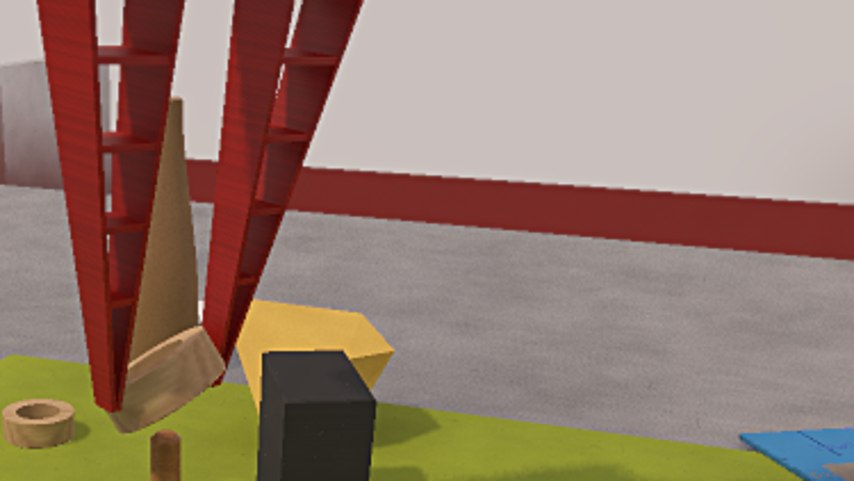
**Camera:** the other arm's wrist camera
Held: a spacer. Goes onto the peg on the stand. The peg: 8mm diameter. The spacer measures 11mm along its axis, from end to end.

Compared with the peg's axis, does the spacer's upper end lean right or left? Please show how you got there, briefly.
Bottom at (172, 399)
10 mm back along its center line: (151, 365)
If it were straight, that would be at (172, 360)
The difference has a component of 21.2 px left
At about 4.05 px/mm, that's 21.2 / 4.05 = 5.2 mm
Its upper end leans asin(5.2 / 10) = 31° that way, so its bottom points right
Final answer: Left
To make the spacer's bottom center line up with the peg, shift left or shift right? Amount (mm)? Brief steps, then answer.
Bottom at (172, 399), peg at (165, 433)
Gap along the axis ≈ 9.7 mm
Pushed straight on, it lands at (171, 435)
Its miss has a component of 5.9 px right
Scale that way ≈ 3.92 px/mm
Offset = 5.9 / 3.92 = 1.5 mm
Final answer: 1.5 mm left
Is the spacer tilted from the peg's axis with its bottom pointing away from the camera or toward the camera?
Toward
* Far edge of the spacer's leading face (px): (175, 383)
